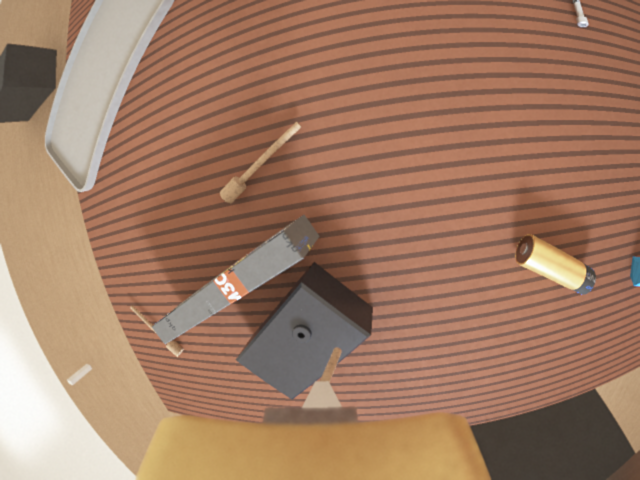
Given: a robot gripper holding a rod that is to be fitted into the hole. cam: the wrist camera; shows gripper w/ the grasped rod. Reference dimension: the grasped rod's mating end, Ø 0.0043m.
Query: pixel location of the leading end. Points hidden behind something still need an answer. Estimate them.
(337, 350)
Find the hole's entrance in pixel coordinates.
(301, 335)
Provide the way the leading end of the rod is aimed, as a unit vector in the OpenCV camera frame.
[0.29, -0.27, 0.92]
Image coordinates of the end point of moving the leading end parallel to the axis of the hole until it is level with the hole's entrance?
(342, 331)
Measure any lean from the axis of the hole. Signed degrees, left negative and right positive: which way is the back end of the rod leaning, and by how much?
-6°
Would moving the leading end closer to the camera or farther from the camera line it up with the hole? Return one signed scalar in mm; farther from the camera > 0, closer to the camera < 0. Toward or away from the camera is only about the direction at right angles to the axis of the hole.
12.4
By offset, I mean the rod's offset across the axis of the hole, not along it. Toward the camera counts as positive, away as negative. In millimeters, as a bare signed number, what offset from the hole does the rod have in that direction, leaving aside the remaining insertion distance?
12.4
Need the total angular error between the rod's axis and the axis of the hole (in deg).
6°
